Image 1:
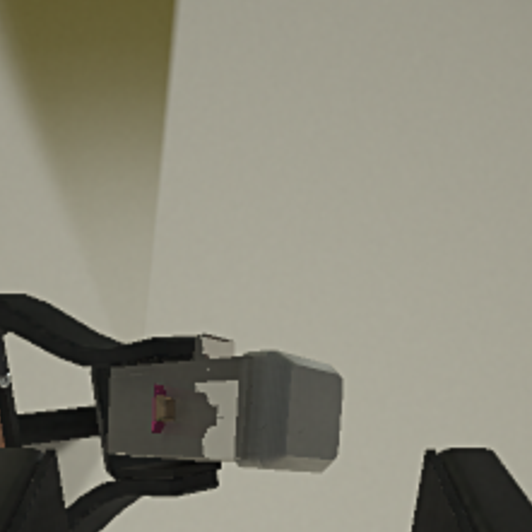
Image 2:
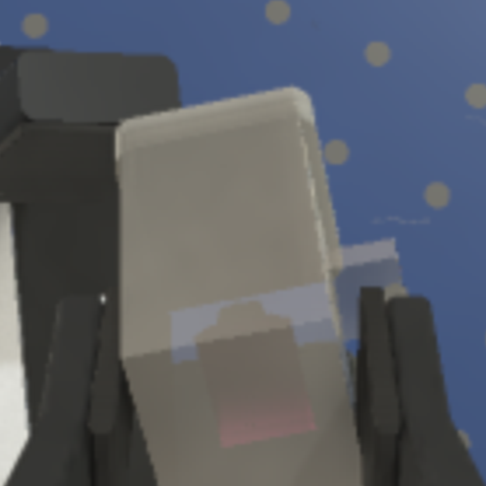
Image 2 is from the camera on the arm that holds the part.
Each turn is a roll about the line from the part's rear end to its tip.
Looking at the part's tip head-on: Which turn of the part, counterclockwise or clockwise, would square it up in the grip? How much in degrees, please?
11° counterclockwise
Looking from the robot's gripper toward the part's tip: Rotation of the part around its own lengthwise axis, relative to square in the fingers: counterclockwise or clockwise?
Counterclockwise
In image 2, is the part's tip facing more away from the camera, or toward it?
Away
